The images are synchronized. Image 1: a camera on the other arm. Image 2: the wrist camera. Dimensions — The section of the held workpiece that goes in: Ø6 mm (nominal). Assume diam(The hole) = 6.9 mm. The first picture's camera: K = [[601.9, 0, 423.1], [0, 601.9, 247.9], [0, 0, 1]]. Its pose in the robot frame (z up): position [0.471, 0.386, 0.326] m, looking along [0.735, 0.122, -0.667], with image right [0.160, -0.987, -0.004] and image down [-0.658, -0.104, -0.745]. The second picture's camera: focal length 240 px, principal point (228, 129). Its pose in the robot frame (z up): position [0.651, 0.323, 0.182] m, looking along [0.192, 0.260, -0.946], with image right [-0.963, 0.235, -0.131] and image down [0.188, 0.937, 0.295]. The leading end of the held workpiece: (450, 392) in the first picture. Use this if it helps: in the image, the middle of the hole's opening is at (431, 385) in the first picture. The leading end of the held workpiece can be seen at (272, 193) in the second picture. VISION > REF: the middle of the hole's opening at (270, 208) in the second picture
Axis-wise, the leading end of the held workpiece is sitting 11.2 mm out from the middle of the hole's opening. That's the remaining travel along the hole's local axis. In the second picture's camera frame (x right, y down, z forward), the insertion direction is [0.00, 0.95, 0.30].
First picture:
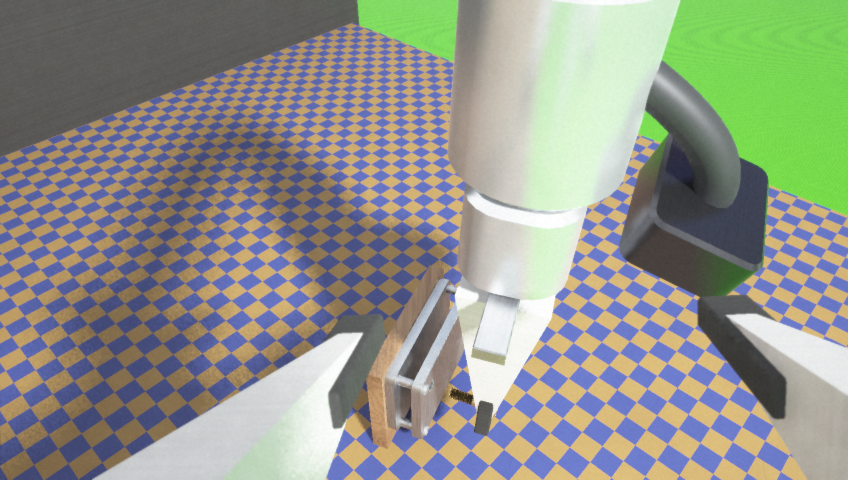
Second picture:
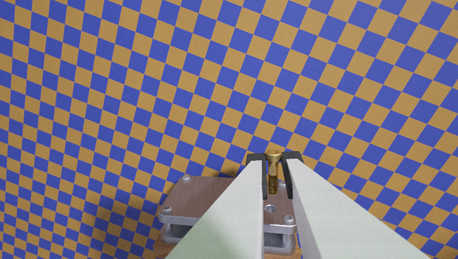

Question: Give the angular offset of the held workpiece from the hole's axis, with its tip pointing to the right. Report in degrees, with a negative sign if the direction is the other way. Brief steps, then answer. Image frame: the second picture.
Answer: Tip at (272, 193)
20 mm back along its center line: (273, 162)
If it were straight, that would be at (274, 162)
The difference has a component of 1.1 px to the left
At about 1.75 px/mm, that's 1.1 / 1.75 = 0.6 mm
Its tail end leans asin(0.6 / 20) = 2° that way, so its tip points to the right
Answer: 2
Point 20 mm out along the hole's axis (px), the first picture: (466, 397)
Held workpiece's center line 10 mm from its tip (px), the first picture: (468, 398)
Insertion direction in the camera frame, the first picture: [-0.92, -0.25, 0.29]
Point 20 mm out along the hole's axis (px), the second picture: (272, 179)
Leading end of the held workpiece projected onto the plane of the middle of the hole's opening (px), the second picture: (271, 208)
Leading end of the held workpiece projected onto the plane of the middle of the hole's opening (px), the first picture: (431, 385)
